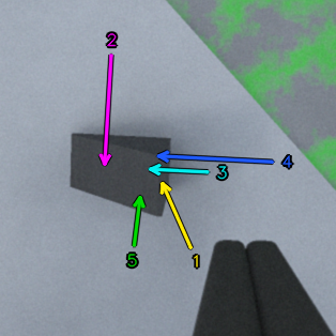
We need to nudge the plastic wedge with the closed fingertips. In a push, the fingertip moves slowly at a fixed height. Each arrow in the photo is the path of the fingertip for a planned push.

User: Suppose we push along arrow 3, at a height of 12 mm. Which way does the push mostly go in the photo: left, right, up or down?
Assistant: left

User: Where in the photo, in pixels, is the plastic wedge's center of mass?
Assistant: (130, 169)

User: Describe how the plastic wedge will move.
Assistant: It slides along with almost no turn.
